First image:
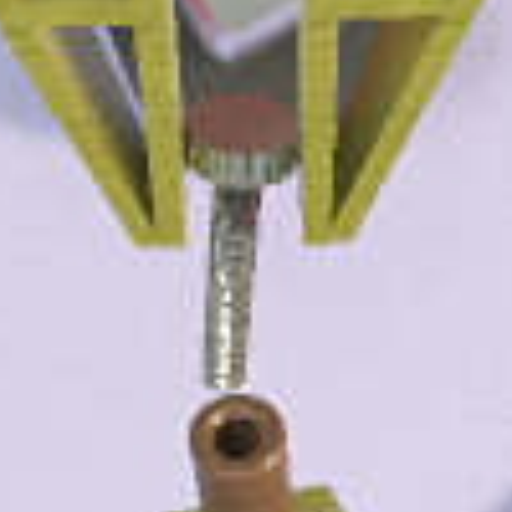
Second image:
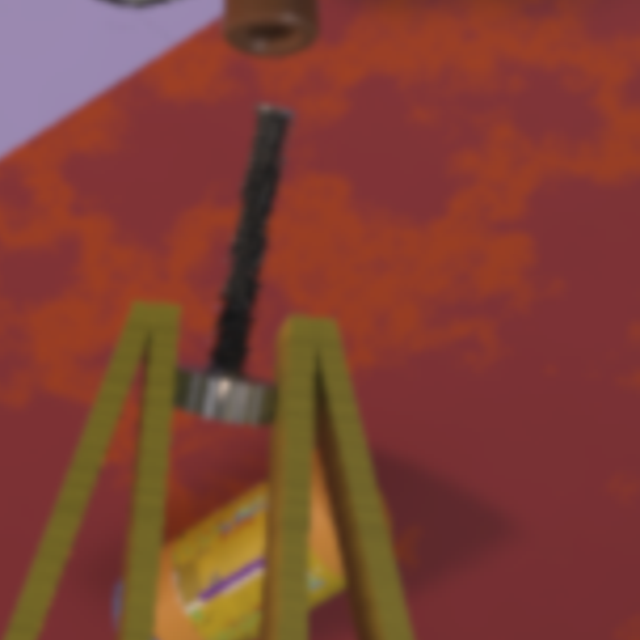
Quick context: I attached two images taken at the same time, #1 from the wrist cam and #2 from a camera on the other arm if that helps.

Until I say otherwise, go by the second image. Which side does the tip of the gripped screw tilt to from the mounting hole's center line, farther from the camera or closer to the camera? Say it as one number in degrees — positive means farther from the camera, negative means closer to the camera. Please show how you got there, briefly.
If it were straight, the gripped screw would be seen about 68° from end-on
It's seen about 85° from end-on
Its back end leans 85 - 68 = 17° farther from the camera, so its tip points closer to the camera
Final answer: -17
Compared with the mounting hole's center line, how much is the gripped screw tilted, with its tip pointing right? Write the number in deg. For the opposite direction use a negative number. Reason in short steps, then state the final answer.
Tip at x=275, y=108
20 mm back along its center line: x=231, y=339
If it were straight, that would be at x=274, y=337
The difference has a component of 43.4 px left
At about 11.87 px/mm, that's 43.4 / 11.87 = 3.7 mm
Its back end leans asin(3.7 / 20) = 11° that way, so its tip points right
Final answer: 11
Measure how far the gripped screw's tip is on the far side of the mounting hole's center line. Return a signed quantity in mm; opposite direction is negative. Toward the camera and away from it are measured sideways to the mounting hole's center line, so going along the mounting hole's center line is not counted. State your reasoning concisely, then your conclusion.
The second image: tip at x=275, y=108, mounting hole at x=270, y=38
The first image: tip at x=222, y=379, mounting hole at x=236, y=432
Let g be the gap along the axis, d the offset away from the second image's camera, and s the offset to the right in the second image
s ≈ 0.4 mm
In the second image it looks 6.2 mm out along the axis: 0.91 g + 0.42 d = 6.2
In the first image it looks 4.8 mm out along the axis: 0.51 g + 0.86 d - 0.04 s = 4.8
Solving: g = 5.8 mm, d = 2.1 mm
Final answer: 2.1
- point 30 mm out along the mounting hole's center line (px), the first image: x=207, y=229
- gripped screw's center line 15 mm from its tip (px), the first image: x=233, y=238
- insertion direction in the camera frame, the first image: [0.08, 0.58, 0.81]
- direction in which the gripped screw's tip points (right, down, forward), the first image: [-0.06, 0.81, 0.59]
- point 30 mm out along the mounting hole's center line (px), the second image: x=268, y=385
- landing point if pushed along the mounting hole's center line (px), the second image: x=275, y=48
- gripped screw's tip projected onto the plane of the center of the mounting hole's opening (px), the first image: x=227, y=413
